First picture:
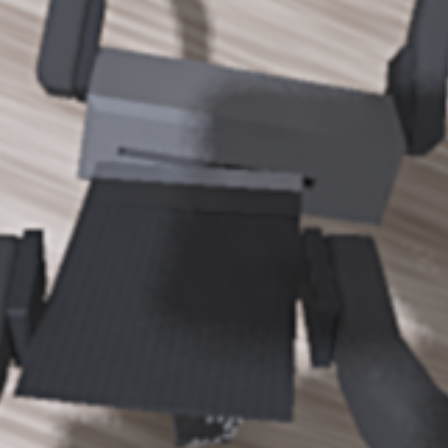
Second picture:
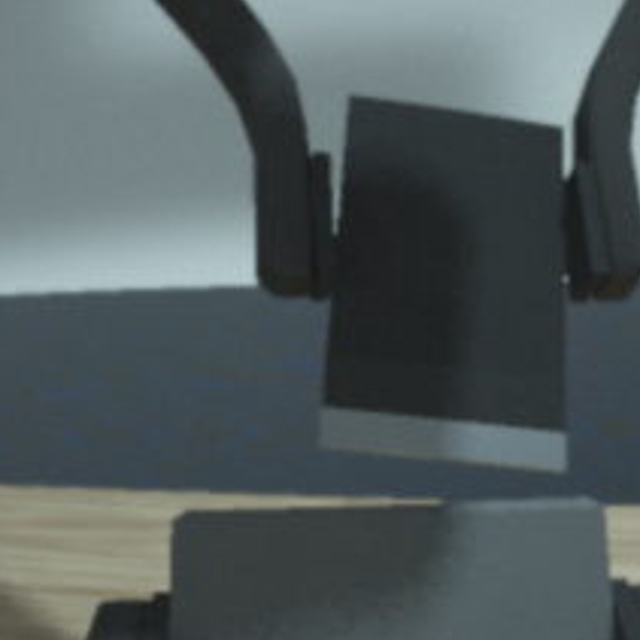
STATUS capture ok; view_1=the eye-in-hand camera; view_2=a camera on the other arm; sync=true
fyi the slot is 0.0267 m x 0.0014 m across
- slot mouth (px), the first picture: (217, 169)
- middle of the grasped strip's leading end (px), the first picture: (198, 170)
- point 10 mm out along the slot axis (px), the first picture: (217, 212)
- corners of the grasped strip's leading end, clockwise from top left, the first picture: (98, 160), (301, 173), (300, 180), (98, 167)
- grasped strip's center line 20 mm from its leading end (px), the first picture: (180, 263)
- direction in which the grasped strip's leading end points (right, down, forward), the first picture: [0.14, -0.48, 0.87]
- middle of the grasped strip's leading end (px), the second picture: (443, 458)
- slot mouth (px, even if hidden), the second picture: (416, 518)
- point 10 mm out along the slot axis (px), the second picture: (413, 428)
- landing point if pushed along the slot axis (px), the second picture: (446, 510)
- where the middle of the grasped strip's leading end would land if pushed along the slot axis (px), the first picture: (199, 147)

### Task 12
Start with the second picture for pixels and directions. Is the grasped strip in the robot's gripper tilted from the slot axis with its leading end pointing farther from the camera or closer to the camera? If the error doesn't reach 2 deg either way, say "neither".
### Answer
neither

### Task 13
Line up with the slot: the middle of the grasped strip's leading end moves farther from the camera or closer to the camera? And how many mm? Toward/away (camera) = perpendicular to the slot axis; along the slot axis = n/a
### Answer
2.8 mm farther

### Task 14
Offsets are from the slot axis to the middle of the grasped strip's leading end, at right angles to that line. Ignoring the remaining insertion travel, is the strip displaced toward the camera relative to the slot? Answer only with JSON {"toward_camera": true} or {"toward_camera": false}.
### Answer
{"toward_camera": true}

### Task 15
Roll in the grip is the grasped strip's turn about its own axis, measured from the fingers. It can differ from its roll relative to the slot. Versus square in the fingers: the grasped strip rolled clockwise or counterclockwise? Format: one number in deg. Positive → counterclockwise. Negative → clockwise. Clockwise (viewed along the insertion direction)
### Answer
0

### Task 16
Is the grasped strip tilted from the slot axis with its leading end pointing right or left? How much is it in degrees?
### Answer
5 deg left

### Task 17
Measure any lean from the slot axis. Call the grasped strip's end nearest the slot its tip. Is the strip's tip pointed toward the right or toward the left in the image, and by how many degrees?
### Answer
Toward the left, 5°

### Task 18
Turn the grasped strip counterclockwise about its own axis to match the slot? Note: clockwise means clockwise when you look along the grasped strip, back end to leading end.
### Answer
no
